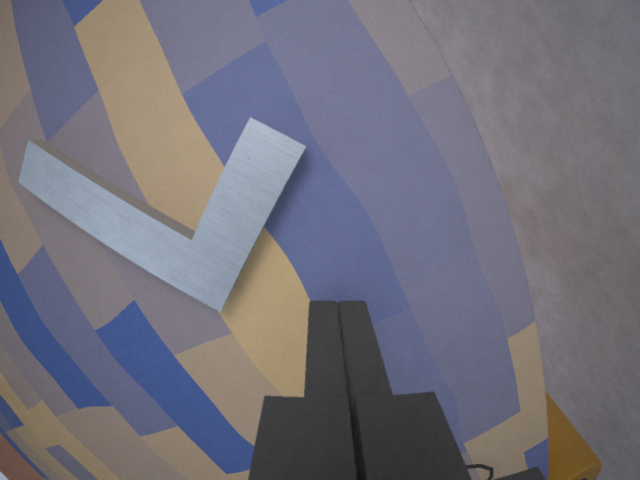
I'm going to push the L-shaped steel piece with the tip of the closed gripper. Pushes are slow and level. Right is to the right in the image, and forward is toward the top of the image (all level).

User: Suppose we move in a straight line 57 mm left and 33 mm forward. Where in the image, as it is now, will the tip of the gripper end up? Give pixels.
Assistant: (216, 248)

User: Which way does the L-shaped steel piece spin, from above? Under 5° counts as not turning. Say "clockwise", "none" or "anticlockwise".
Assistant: none

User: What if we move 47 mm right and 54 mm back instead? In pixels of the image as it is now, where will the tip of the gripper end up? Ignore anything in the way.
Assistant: (415, 389)
